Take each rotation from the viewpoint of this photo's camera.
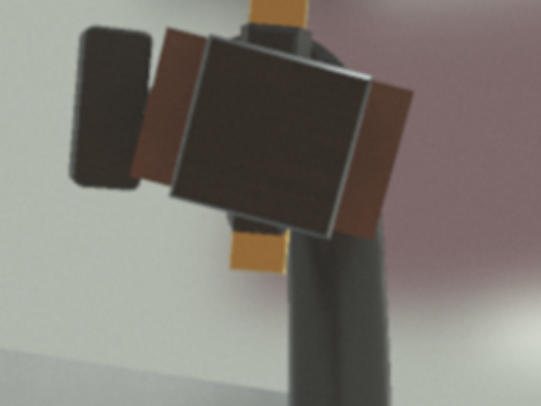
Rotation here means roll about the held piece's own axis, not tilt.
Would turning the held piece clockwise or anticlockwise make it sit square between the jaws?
anticlockwise
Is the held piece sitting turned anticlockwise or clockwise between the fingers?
clockwise
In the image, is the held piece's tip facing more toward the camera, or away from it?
toward
